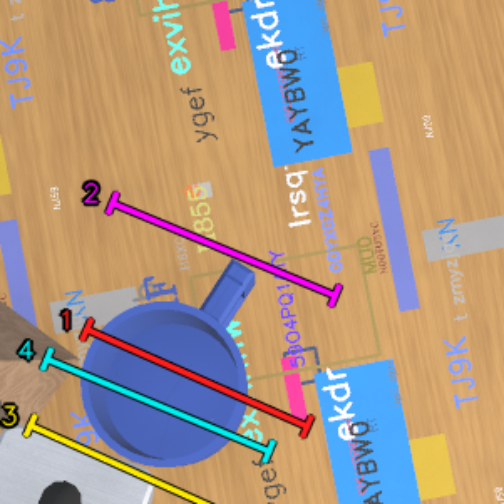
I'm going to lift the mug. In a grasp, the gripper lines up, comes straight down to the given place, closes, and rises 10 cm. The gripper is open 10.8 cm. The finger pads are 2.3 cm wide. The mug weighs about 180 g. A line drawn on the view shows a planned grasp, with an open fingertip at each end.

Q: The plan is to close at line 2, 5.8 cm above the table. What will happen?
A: It's held firmly, and lifts cleanly.
